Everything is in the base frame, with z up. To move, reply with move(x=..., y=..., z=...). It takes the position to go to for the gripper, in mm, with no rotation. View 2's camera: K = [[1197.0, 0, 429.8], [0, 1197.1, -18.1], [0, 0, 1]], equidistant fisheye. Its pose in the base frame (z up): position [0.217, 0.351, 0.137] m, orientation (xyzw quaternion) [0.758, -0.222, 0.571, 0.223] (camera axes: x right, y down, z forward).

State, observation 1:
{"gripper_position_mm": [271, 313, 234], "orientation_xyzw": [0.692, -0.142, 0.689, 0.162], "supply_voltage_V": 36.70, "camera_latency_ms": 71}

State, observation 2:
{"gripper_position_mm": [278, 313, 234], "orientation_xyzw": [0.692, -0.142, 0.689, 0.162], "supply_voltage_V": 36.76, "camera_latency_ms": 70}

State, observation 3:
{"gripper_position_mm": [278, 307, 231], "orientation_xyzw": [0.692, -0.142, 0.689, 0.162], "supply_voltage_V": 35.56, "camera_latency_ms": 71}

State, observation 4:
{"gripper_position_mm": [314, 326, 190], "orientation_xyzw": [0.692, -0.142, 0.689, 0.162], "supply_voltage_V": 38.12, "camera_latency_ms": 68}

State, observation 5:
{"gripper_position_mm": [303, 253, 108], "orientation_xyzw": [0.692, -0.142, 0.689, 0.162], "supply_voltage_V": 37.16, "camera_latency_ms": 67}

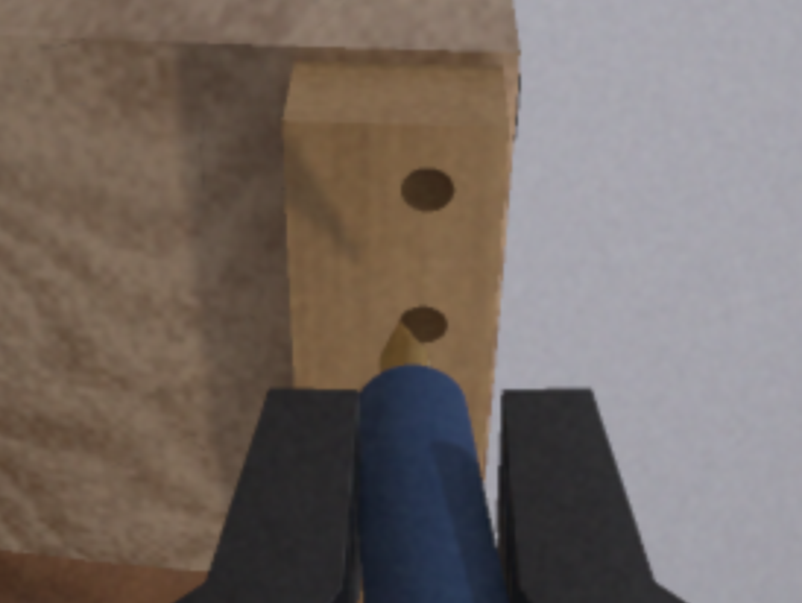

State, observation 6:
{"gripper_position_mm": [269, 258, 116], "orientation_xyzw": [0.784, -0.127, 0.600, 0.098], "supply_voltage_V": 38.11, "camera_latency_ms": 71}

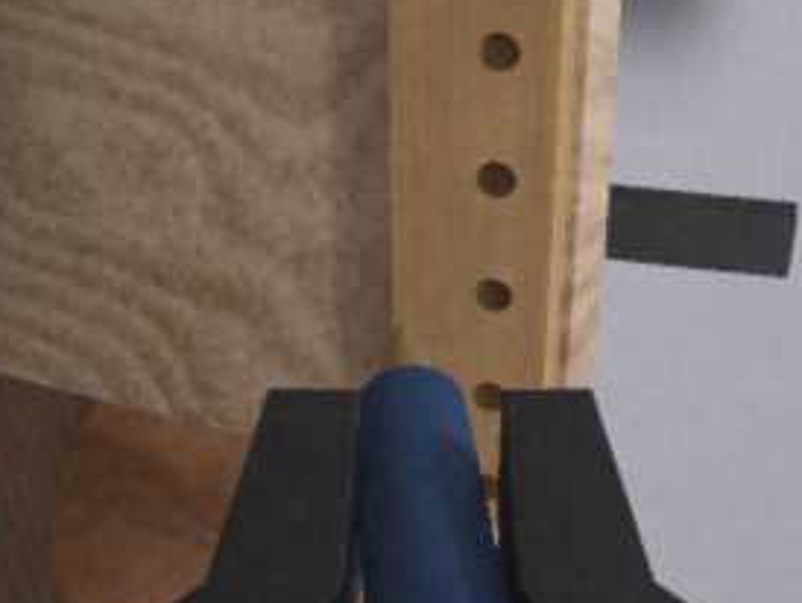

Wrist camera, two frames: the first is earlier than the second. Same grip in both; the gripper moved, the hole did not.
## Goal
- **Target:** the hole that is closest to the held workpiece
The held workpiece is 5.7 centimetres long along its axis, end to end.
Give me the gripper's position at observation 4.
[314, 326, 190]
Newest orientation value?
[0.784, -0.127, 0.600, 0.098]
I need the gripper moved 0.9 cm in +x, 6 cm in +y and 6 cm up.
move(x=278, y=318, z=176)
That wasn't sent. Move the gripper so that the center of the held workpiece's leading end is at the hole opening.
move(x=306, y=244, z=118)
